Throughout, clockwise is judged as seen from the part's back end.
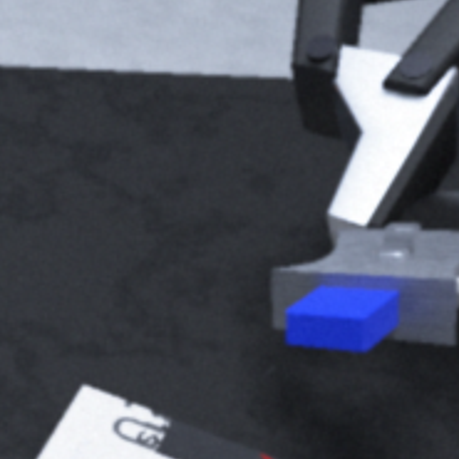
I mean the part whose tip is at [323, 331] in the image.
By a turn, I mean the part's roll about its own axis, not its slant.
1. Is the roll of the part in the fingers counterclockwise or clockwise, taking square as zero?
Clockwise
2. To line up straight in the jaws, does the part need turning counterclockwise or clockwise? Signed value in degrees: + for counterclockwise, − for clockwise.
16
